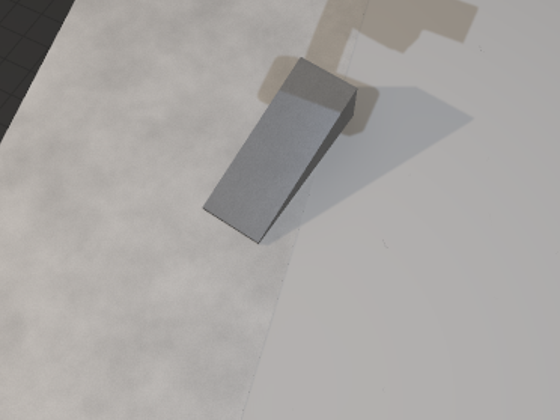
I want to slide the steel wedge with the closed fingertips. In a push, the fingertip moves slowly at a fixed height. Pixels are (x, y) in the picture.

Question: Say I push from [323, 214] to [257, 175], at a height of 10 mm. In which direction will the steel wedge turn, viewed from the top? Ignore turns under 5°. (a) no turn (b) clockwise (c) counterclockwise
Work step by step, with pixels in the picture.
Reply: In the picture, it goes mostly left.
The center of mass is at [293, 134].
The push's line passes below the center of mass.
Pushing left, below the center of mass, turns it clockwise.
Answer: b
